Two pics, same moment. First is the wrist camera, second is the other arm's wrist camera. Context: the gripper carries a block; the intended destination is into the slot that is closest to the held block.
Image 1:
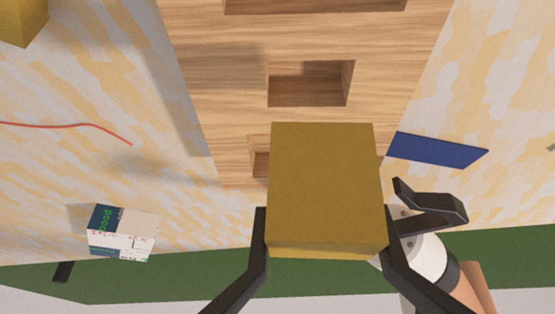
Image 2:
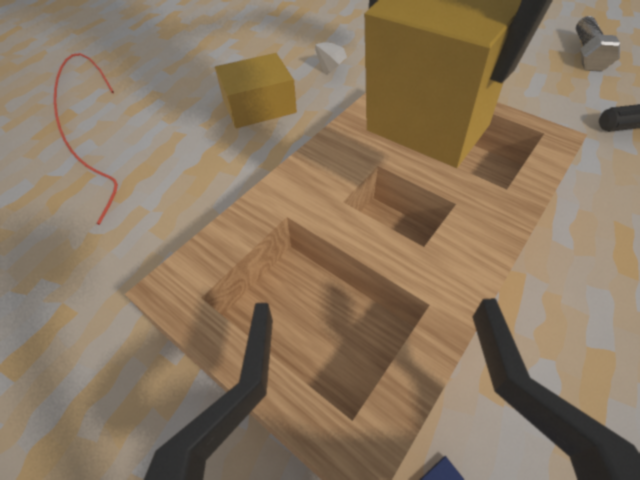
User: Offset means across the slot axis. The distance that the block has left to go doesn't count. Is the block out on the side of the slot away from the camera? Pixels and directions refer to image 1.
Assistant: No
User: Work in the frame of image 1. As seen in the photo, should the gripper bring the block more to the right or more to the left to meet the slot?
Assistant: It should bring it more to the left.
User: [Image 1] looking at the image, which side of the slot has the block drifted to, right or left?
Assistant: right
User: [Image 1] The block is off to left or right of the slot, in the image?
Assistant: Right
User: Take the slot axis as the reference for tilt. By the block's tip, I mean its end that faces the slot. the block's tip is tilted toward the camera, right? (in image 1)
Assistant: yes
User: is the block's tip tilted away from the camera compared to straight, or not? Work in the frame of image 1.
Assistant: no
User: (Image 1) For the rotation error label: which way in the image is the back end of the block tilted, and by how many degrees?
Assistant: Left, 3°
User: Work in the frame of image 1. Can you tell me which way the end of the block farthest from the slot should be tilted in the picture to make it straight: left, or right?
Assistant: Right
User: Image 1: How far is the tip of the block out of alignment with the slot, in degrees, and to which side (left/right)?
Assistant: 3 degrees, right
